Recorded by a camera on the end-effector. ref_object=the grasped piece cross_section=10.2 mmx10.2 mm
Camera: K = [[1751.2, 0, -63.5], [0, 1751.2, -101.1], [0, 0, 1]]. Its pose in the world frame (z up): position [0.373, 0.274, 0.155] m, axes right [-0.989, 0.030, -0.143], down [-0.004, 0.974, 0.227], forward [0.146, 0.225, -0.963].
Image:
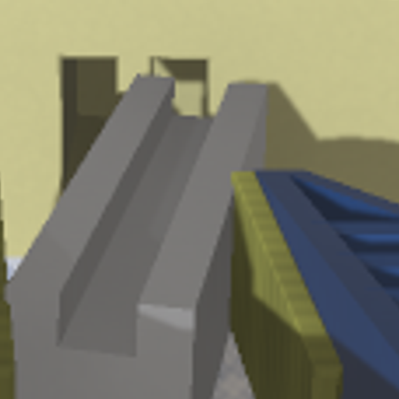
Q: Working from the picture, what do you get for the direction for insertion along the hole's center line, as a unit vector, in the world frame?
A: [0.00, 0.00, -1.00]

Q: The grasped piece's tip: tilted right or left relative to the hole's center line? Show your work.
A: Tip at [199, 142]
30 mm back along its center line: [140, 283]
If it were straight, that would be at [200, 318]
The difference has a component of 61.4 px left
At about 16.39 px/mm, that's 61.4 / 16.39 = 3.7 mm
Its back end leans asin(3.7 / 30) = 7° that way, so its tip points right
Answer: Right

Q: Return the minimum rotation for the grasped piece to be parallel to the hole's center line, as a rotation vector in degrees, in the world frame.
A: [-4, -7, 0]

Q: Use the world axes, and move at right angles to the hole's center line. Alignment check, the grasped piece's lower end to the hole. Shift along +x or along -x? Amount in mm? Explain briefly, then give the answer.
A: Move right ≈ -5.1 mm, along [-1.00, 0.04, 0.00]
Move to the far side ≈ 0.3 mm, along [0.04, 1.00, 0.00]
x: -5.1 × -1.0 + 0.3 × 0.04 = 5.1 mm
Answer: 5.1 mm +x

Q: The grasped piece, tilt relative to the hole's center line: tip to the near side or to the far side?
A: Far side

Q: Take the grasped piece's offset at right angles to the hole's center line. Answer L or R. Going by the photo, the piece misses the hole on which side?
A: R

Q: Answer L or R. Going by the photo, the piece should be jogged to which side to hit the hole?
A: L
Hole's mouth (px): [134, 127]
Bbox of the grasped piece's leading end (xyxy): [132, 75, 268, 210]
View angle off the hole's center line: 21°
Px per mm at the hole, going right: 12.6
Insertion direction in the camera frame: [0.14, -0.23, 0.96]
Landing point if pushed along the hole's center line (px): [199, 129]
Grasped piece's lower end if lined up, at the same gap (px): [133, 141]
